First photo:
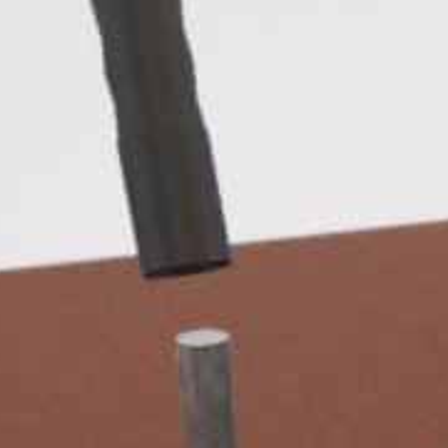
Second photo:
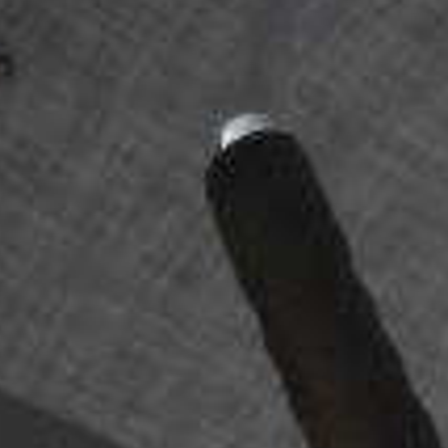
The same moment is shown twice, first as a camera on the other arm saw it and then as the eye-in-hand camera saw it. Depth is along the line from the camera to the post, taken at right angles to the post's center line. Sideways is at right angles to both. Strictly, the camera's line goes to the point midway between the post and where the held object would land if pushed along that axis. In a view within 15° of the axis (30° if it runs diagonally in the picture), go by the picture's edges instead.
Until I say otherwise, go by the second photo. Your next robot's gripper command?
Tilt the grasped object's tail end 20° to the left and 3° toward the viewer, pivoting on its leading end. Move the grasped object 1.1 mm to the left and 0.6 mm away from the viewer. Then slide it straight on.

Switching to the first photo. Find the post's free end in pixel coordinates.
(202, 337)

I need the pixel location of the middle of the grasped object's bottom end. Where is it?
(188, 271)

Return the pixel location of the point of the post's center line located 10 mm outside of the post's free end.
(195, 251)

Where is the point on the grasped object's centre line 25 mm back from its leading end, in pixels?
(145, 47)

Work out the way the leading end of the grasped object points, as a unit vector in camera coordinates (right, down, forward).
[0.17, 0.98, 0.10]

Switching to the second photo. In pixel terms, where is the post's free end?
(251, 141)

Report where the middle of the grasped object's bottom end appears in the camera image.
(256, 175)

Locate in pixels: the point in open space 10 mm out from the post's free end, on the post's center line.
(241, 190)

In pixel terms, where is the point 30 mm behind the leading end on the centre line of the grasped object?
(345, 382)

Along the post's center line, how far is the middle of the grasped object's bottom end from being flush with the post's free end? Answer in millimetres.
7.6 mm

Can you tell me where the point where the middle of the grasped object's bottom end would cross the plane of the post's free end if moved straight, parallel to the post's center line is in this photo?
(263, 137)

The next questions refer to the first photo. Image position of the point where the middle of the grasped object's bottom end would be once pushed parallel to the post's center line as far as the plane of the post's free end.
(193, 336)
